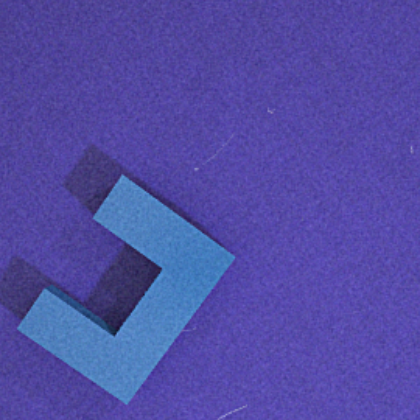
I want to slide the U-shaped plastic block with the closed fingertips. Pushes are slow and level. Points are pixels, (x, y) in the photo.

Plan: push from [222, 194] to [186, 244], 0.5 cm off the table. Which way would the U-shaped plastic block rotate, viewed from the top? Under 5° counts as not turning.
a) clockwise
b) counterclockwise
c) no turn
c
